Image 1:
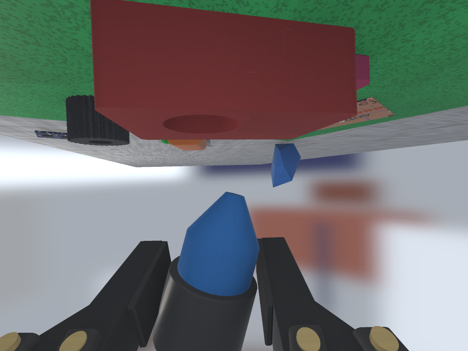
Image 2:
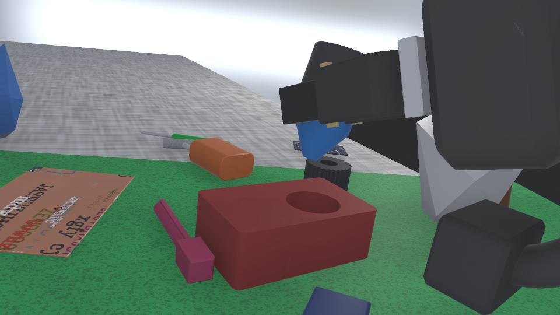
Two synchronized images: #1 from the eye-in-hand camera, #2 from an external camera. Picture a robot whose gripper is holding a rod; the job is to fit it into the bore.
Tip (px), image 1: (234, 194)
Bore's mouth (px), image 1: (202, 125)
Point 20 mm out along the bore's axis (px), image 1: (204, 178)
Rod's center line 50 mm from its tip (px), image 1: (200, 326)
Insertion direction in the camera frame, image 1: [-0.04, -1.00, -0.01]
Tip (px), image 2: (309, 158)
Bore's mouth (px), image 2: (313, 201)
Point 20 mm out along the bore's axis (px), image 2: (318, 165)
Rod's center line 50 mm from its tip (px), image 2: (346, 58)
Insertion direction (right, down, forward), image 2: [-0.12, 0.95, 0.29]
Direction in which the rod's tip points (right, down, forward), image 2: [-0.34, 0.94, 0.09]
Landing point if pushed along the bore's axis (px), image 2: (302, 208)
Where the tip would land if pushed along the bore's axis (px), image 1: (232, 122)
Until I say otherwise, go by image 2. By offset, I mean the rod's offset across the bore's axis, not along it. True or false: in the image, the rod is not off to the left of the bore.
False
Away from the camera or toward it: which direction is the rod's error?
Toward the camera.
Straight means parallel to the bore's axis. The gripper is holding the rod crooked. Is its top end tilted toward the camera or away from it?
away
